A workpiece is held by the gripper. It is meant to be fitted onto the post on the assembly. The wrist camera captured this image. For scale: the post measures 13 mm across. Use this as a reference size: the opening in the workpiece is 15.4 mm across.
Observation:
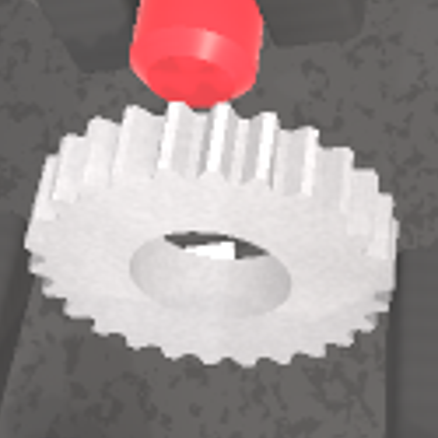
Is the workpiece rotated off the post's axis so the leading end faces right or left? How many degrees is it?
0.4 degrees right

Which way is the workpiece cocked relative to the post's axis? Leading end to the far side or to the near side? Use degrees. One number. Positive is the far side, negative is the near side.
4.9

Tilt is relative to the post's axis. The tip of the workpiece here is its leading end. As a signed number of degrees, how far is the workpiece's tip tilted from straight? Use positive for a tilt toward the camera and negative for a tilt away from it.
-4.9°
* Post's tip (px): [190, 82]
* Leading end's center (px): [220, 215]
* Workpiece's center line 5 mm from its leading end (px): [213, 258]
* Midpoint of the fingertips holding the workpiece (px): [213, 264]
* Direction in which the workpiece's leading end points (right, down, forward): [0.05, -0.83, 0.56]
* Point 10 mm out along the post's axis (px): [176, 165]
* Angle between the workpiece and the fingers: 10.9 degrees
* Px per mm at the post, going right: 9.9
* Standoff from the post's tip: 1.47 cm
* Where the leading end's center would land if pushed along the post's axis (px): [238, 92]
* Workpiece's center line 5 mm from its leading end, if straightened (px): [213, 260]
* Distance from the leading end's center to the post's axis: 0.50 cm
